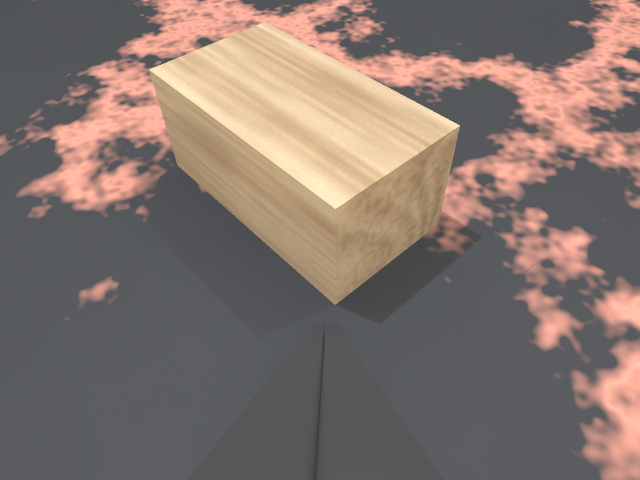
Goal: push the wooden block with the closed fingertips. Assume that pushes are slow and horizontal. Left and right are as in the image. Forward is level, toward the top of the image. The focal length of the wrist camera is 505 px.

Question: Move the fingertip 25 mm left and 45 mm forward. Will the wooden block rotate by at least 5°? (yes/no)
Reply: no
